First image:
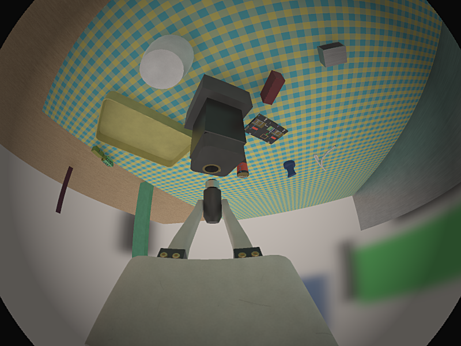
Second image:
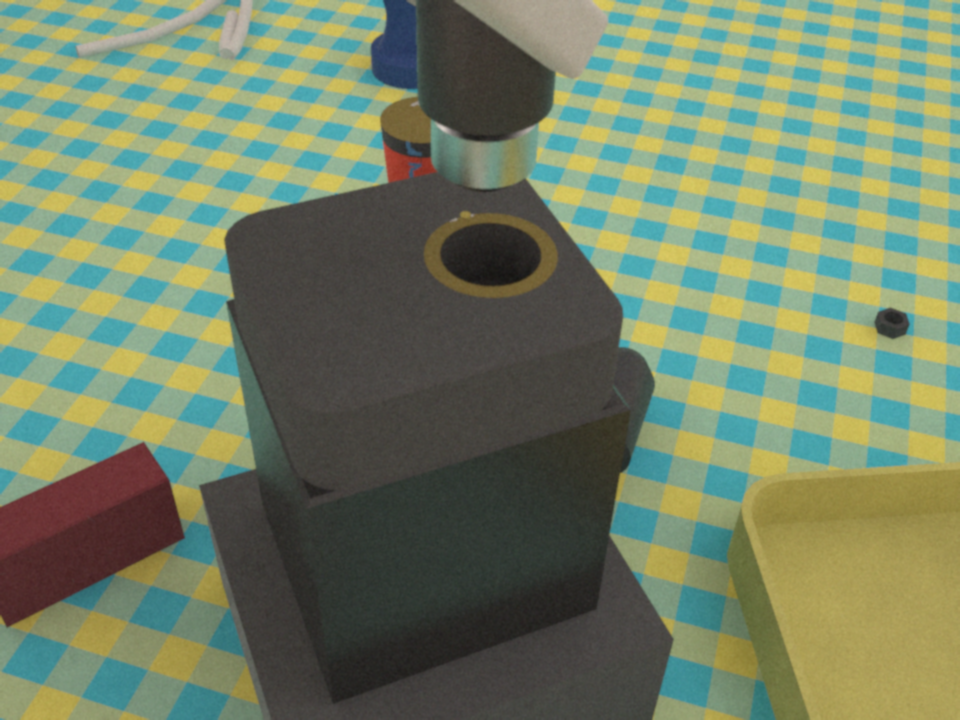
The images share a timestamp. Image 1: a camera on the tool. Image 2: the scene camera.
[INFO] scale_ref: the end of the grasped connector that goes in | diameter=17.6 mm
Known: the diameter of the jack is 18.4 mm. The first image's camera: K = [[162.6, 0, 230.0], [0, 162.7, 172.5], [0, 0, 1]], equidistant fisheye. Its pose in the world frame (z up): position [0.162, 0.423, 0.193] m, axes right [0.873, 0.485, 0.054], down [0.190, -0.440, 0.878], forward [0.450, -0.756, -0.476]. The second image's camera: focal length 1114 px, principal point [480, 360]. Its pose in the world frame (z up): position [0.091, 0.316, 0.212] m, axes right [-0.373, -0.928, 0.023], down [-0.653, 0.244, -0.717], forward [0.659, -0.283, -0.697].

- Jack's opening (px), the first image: [211, 169]
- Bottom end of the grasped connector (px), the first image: [212, 181]
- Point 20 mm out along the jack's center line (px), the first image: [211, 182]
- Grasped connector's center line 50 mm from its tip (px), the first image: [212, 220]
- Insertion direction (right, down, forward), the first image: [-0.05, -0.88, 0.48]
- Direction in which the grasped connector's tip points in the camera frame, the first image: [-0.05, -0.88, 0.48]
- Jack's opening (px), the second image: [490, 253]
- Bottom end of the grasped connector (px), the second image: [483, 170]
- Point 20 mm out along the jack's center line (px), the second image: [494, 160]
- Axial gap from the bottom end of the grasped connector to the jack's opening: 18.3 mm
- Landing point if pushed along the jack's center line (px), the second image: [480, 255]
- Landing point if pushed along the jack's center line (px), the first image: [212, 168]

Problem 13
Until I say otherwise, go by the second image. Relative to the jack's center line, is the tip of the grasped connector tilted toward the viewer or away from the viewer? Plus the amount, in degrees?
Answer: 0 deg

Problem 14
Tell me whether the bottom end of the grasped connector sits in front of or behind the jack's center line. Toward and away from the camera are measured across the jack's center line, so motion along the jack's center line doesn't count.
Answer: In front

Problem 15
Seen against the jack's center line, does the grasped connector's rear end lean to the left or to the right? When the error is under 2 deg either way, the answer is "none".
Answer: none
